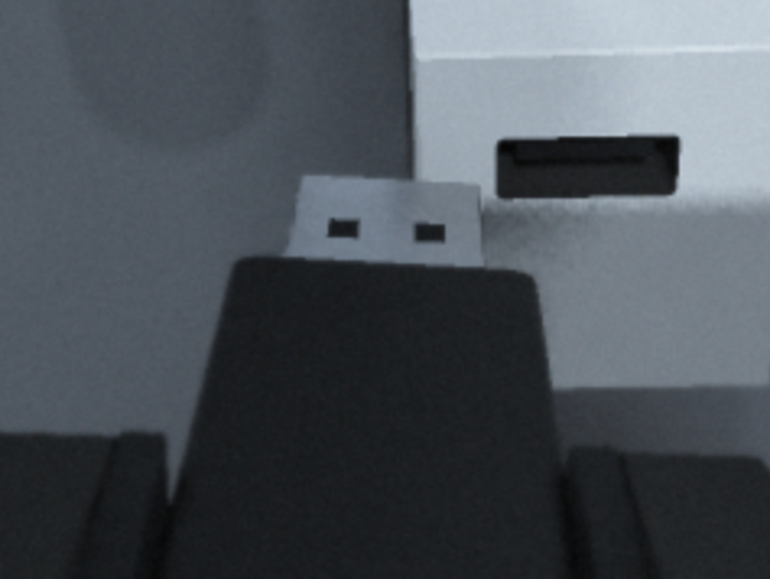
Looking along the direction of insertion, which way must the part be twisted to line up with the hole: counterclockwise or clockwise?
counterclockwise
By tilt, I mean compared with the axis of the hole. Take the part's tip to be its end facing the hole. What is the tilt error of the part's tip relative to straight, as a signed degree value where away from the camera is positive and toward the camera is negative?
+5°
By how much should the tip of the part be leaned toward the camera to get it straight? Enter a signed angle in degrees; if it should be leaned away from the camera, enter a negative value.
5°
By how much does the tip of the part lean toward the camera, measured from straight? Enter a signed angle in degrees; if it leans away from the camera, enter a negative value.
-5°
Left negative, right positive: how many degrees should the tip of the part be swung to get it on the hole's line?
-2°
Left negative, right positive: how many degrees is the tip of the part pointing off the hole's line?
2°
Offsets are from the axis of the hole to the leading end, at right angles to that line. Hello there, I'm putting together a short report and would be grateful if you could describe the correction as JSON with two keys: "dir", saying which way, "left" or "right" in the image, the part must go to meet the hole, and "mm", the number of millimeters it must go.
{"dir": "right", "mm": 13.8}
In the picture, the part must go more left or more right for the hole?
More right
